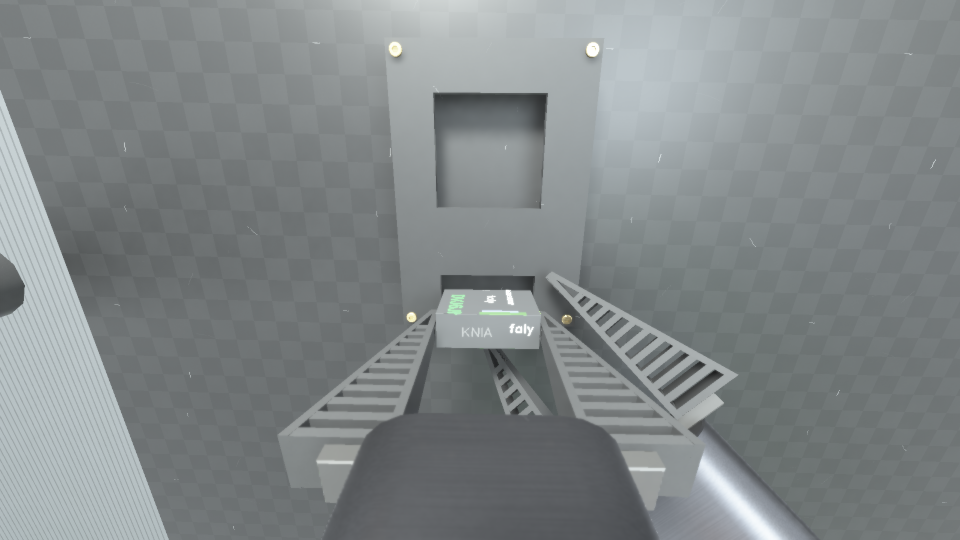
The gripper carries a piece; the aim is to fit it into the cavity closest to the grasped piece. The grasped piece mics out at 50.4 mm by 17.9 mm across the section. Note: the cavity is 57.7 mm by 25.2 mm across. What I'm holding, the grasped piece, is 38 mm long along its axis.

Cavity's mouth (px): [487, 294]
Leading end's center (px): [487, 304]
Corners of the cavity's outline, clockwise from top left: [440, 274], [535, 276], [532, 313], [441, 312]
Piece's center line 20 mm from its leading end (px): [487, 317]
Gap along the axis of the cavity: 0.010 m
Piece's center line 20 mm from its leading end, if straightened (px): [487, 319]
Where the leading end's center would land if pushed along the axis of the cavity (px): [487, 297]

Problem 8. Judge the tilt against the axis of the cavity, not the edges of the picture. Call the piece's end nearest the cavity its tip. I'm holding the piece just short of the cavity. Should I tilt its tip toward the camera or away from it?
Toward the camera.

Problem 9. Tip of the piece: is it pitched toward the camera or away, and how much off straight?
Away, 3°

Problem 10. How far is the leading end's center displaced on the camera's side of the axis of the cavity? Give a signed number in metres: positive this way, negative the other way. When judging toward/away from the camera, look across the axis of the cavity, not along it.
-0.002

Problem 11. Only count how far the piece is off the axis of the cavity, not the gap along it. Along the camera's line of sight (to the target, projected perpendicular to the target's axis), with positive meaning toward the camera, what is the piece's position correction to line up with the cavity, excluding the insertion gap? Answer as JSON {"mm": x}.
{"mm": 2}

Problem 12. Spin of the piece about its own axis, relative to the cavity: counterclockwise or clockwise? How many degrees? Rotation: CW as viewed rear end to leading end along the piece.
0°
